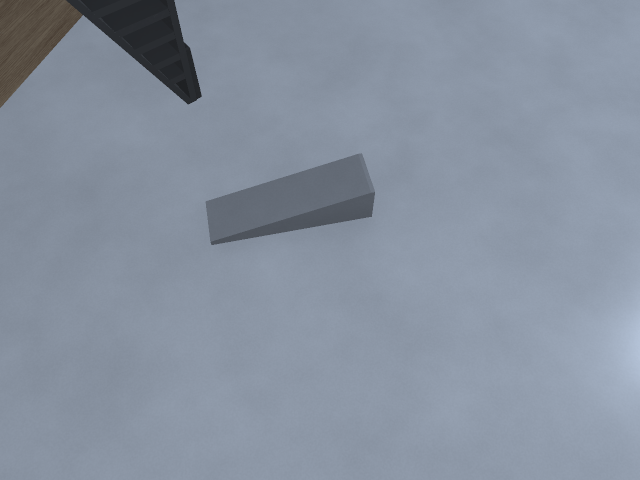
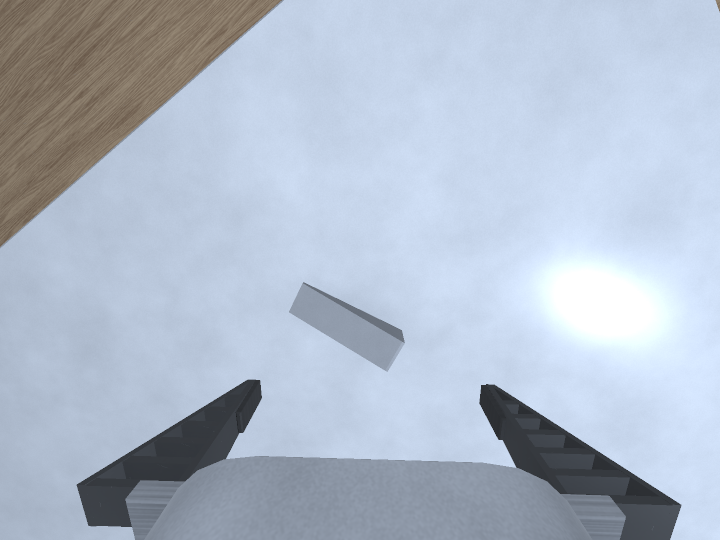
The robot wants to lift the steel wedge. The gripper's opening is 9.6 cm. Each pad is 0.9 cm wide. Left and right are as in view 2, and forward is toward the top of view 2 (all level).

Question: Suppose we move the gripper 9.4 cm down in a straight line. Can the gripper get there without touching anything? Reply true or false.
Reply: false
